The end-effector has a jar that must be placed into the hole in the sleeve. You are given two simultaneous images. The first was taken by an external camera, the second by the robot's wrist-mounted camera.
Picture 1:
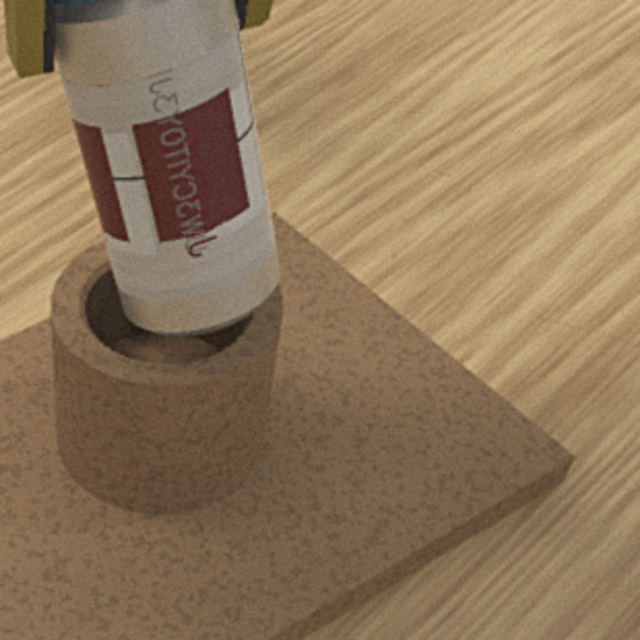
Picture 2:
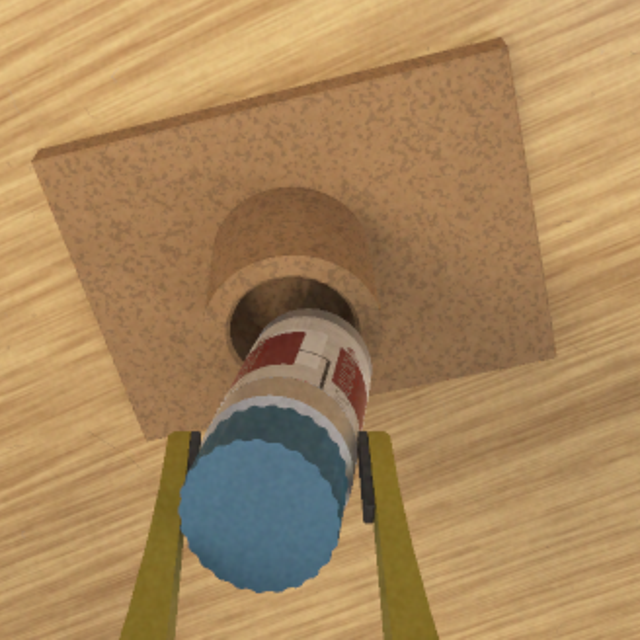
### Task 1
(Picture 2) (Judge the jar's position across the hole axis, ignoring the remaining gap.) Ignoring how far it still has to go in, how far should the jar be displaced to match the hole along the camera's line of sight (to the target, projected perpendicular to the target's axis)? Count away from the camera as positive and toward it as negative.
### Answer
-5.2 mm

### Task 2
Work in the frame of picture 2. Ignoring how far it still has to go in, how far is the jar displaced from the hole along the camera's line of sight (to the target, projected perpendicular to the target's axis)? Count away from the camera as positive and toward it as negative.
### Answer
+5.2 mm

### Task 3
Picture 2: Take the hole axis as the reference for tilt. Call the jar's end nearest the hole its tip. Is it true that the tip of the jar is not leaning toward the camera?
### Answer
Yes

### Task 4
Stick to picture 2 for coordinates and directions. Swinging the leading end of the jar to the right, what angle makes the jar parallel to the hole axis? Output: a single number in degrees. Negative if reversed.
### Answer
-9

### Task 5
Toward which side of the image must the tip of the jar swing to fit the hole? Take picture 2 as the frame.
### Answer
Left
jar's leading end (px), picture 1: x=203, y=299
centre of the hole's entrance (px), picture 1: x=166, y=302
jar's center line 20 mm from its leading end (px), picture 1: x=176, y=178
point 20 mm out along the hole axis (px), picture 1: x=171, y=195
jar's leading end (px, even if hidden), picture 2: x=312, y=363
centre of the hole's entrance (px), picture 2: x=292, y=333
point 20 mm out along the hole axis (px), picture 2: x=294, y=395
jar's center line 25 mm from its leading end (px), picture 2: x=294, y=413
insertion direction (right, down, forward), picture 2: [0.00, -0.42, 0.91]
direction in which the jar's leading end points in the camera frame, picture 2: [0.16, -0.15, 0.98]
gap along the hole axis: 0.0035 m
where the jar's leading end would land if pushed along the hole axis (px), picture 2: x=311, y=353
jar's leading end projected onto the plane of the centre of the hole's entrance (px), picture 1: x=201, y=316
